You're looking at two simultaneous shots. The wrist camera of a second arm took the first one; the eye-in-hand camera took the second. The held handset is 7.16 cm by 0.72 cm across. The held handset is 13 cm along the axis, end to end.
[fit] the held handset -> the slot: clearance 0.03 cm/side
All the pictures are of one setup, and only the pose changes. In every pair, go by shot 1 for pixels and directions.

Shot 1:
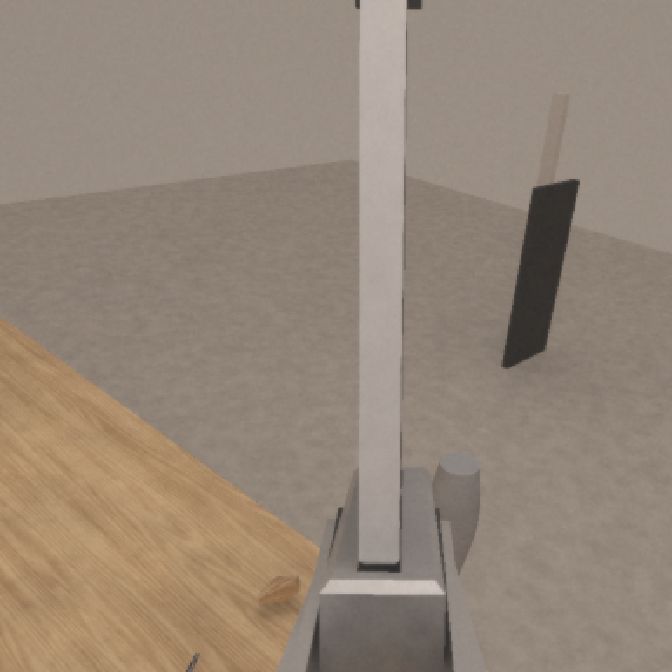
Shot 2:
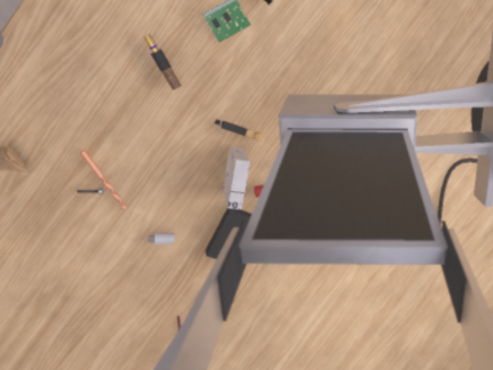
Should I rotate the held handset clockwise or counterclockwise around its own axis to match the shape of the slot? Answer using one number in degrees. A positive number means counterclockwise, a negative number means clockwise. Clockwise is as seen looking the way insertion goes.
0
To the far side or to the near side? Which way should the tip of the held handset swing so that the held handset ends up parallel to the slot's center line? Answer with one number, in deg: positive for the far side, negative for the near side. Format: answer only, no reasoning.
0
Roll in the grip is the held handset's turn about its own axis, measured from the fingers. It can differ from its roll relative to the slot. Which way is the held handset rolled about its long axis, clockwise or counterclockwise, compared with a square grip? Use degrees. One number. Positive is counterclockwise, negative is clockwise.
0
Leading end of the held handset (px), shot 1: [384, 505]
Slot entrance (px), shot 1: [384, 510]
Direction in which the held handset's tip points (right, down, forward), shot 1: [-0.02, 0.98, 0.18]
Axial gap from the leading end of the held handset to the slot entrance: 1.1 mm

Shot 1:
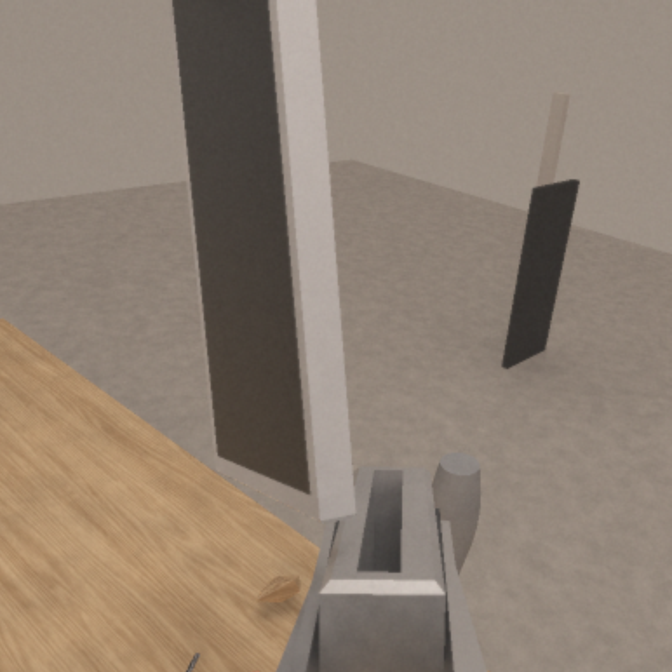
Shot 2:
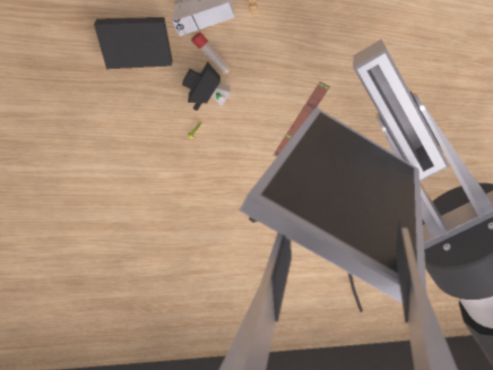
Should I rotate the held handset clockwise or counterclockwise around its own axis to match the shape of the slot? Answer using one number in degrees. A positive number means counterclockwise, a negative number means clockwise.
-30
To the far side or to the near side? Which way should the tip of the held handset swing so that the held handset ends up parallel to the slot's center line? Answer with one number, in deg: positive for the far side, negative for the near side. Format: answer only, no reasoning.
+4
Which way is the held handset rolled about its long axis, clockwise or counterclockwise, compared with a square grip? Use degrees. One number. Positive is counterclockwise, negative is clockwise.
-30
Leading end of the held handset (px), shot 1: [273, 491]
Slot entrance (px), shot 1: [384, 510]
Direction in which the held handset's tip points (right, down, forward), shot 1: [0.07, 0.99, 0.12]
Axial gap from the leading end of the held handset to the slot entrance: 4.0 mm

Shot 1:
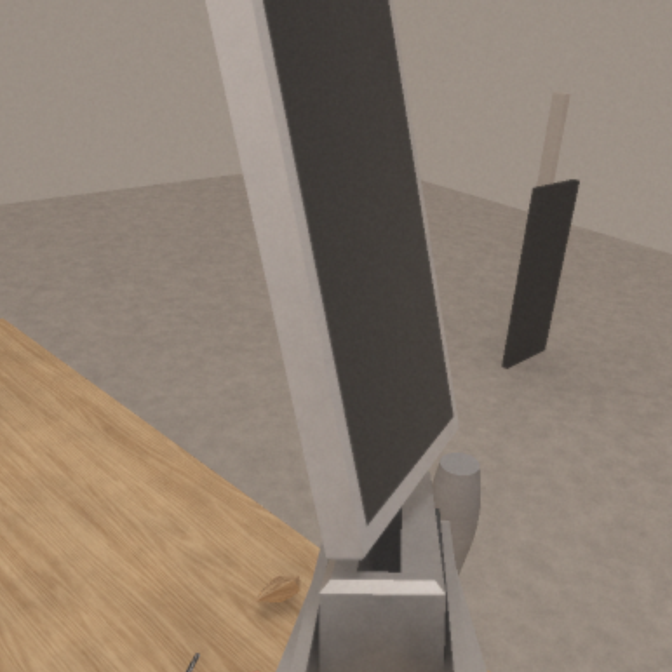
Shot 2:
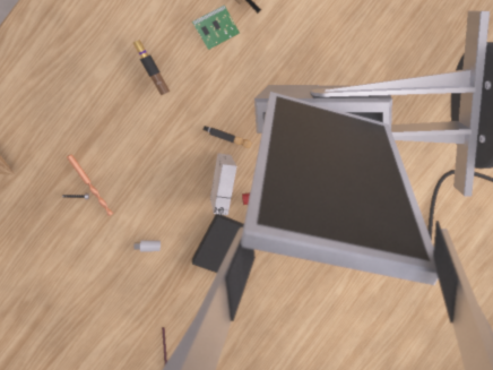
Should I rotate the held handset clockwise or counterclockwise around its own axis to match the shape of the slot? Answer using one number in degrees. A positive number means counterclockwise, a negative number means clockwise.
+18
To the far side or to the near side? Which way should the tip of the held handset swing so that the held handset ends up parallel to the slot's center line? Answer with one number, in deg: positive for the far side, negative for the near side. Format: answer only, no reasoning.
-5
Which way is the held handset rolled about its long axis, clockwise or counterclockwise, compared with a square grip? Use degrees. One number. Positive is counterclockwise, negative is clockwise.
-18
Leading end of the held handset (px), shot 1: [406, 483]
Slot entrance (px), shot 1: [384, 510]
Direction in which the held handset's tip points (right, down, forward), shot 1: [0.16, 0.95, 0.26]
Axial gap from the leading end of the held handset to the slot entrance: 7.5 mm
